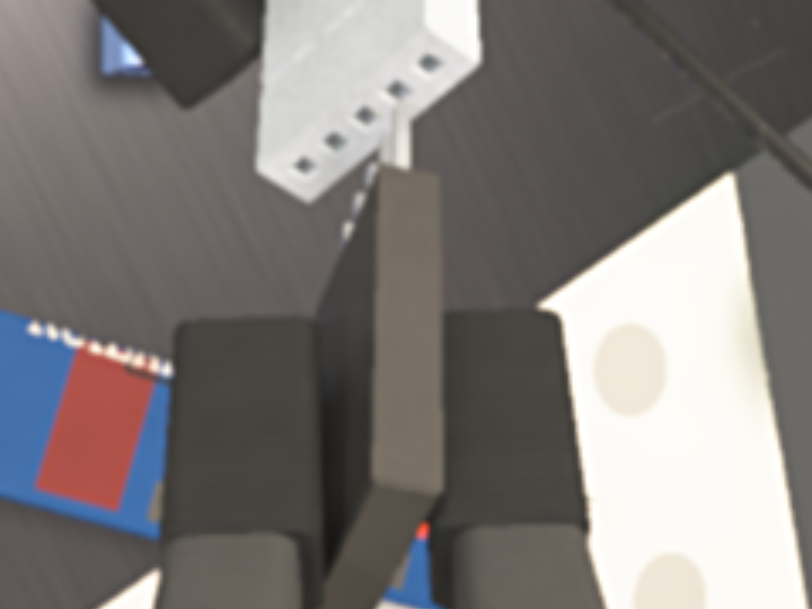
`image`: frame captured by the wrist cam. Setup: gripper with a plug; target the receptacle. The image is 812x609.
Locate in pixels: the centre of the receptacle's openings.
(365, 118)
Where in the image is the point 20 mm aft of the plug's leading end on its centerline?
(369, 374)
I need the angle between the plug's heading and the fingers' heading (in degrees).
4.2°
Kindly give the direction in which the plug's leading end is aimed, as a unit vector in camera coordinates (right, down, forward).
[0.02, -0.68, 0.73]
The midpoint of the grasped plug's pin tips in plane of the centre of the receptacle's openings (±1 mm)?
yes
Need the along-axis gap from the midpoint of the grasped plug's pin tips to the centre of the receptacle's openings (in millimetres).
0 mm
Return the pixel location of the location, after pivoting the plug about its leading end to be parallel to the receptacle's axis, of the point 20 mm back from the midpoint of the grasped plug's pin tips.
(375, 367)
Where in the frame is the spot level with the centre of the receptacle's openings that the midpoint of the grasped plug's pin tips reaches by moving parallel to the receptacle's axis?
(374, 165)
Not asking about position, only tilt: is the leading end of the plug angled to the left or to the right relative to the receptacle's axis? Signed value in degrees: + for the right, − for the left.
1.2
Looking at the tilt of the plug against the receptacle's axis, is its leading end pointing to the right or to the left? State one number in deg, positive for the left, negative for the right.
-1.2
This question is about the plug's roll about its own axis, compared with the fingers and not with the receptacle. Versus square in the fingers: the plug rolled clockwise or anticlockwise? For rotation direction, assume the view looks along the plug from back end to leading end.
clockwise
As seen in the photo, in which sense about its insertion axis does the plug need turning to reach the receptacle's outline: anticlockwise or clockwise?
clockwise
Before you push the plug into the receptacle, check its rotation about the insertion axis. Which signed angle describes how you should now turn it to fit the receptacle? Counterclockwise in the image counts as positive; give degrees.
-25.6°
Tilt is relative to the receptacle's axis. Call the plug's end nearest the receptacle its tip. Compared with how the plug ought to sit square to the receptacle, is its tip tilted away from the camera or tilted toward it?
Toward it
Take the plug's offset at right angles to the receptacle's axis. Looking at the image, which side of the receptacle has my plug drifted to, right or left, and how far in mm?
Right, 1 mm
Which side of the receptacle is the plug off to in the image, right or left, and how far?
Right, 1 mm
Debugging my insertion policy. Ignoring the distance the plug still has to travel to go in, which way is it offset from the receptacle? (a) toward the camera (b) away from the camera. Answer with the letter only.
b
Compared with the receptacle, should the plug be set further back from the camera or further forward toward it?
Further forward
